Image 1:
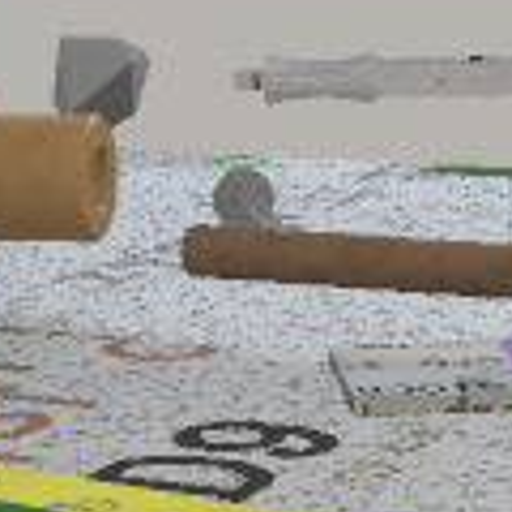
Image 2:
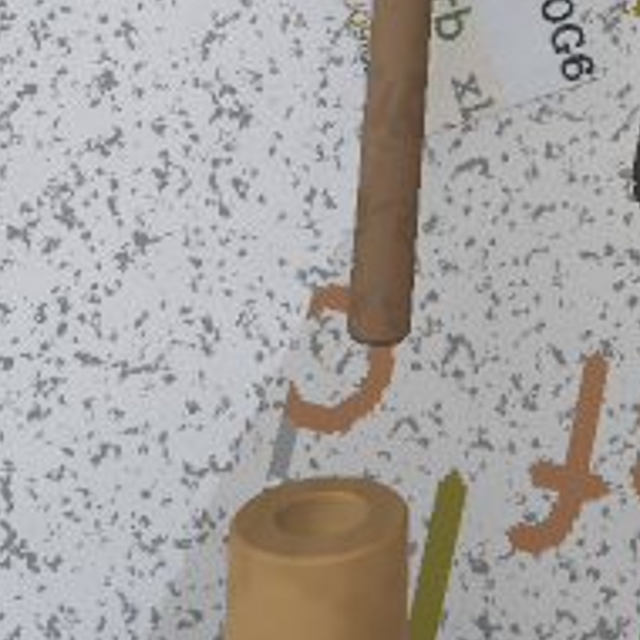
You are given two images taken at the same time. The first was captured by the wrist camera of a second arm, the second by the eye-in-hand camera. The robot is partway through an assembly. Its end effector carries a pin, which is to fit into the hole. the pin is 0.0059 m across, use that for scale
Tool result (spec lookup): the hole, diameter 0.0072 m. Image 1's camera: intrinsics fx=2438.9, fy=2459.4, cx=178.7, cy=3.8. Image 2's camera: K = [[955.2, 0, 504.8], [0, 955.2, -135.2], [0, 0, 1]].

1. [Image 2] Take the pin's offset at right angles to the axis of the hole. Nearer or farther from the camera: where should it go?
nearer

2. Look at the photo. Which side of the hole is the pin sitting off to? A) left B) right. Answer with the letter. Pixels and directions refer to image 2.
B

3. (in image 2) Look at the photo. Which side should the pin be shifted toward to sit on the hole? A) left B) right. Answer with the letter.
A

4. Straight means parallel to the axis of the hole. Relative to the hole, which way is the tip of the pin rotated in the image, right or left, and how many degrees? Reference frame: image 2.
Left, 3 degrees

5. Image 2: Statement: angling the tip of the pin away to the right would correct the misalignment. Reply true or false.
true

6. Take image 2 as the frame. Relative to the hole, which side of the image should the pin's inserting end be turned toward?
Right
